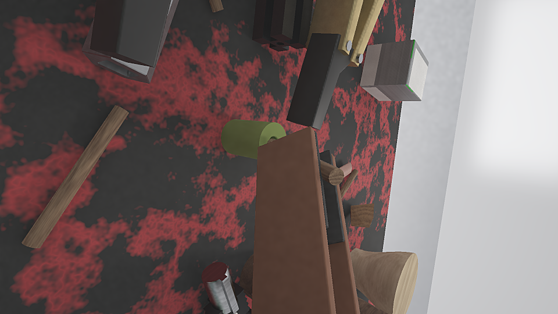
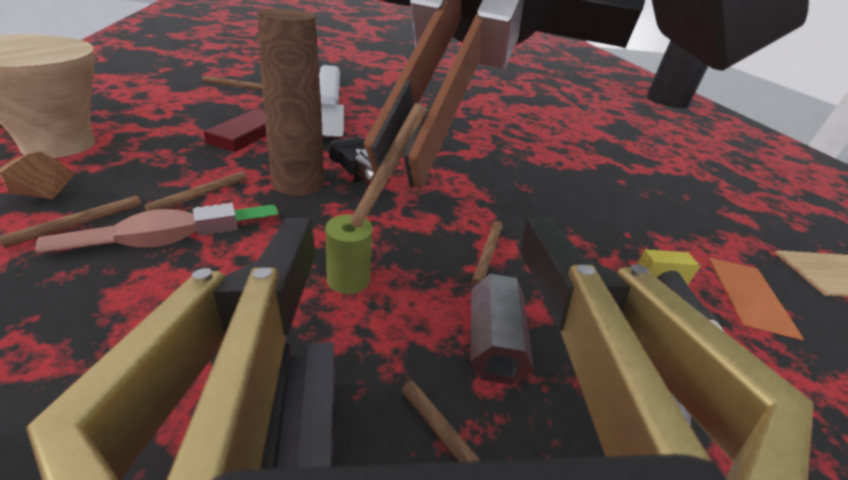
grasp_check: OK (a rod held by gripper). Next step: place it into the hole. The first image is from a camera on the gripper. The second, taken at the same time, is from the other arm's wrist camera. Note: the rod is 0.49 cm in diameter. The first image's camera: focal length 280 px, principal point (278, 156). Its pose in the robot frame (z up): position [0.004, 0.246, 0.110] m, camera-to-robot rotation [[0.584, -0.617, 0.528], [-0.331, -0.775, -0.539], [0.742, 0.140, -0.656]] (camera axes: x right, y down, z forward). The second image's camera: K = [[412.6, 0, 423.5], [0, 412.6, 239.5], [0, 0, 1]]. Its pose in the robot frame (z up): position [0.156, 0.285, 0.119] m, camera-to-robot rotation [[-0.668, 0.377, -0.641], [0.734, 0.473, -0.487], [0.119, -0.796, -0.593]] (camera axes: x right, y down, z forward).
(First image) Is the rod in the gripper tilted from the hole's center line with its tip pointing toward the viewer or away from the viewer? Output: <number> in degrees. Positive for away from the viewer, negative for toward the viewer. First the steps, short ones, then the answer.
If it were straight, the rod would be seen about 47° from end-on
It's seen about 23° from end-on
Its rear end leans 47 - 23 = 24° toward the viewer, so its tip points away from the viewer
Final answer: +24
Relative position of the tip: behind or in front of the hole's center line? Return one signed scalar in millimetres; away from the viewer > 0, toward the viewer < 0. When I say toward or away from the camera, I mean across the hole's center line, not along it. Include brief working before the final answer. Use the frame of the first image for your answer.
The first image: tip at (272, 144), hole at (273, 142)
The second image: tip at (355, 223), hole at (349, 227)
Let g be the gap along the axis, d the offset away from the first image's camera, and s the offset downward in the first image
s ≈ 0.8 mm
In the first image it looks -0.5 mm out along the axis: 0.74 g + 0.68 d = -0.5
In the second image it looks 2.3 mm across the axis (right is positive): -1.0 d + 0.04 s = 2.3
Solving: g = 1.4 mm, d = -2.3 mm
Final answer: -2.3
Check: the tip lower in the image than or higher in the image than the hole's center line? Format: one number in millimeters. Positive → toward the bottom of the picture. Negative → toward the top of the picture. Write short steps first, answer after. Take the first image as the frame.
Tip at (272, 144), hole at (273, 142)
Gap along the axis ≈ 1.4 mm
Pushed straight in, it lands at (269, 143)
Its miss has a component of 1.9 px toward the bottom of the picture
Scale that way ≈ 2.28 px/mm
Offset = 1.9 / 2.28 = 0.8 mm
Final answer: +0.8
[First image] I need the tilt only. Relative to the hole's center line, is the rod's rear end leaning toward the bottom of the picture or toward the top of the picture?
Down
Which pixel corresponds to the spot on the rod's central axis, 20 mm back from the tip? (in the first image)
(291, 153)
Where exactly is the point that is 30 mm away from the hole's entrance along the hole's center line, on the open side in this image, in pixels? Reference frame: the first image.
(332, 150)
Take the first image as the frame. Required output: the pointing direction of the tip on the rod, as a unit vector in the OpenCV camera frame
[-0.38, -0.22, 0.90]
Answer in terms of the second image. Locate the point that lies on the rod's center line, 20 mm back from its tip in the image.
(380, 180)
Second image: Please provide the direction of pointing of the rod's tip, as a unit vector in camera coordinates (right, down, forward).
[-0.51, 0.77, 0.37]
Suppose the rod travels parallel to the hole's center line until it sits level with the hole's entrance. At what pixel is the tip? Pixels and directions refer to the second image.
(355, 226)
